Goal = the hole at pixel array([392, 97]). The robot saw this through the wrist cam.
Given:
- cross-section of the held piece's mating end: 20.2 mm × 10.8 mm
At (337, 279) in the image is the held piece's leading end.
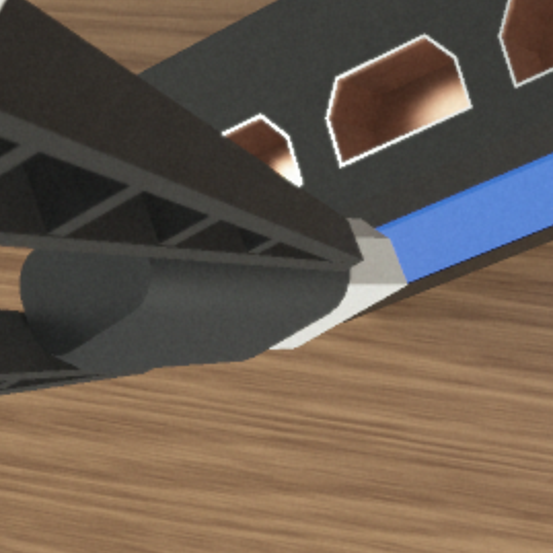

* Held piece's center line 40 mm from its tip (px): (116, 279)
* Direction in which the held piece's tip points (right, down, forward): [0.54, -0.06, 0.84]
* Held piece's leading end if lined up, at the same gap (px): (348, 81)
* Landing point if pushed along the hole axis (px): (381, 283)
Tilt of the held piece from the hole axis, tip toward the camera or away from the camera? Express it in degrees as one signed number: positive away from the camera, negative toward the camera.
-6.0
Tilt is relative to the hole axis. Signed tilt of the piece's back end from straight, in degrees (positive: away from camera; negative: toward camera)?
+6.0°
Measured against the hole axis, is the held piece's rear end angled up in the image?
No
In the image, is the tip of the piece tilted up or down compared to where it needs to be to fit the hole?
up
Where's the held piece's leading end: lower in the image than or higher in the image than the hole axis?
Lower
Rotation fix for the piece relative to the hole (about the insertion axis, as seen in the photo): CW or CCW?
CW
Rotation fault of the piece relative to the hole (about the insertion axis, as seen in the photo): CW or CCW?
CCW
